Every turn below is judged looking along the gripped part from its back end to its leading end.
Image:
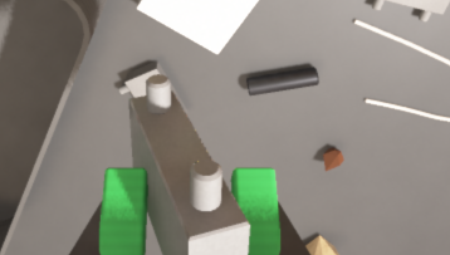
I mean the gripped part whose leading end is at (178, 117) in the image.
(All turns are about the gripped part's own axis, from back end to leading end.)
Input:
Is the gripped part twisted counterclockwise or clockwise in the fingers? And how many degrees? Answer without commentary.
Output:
Clockwise, 19°
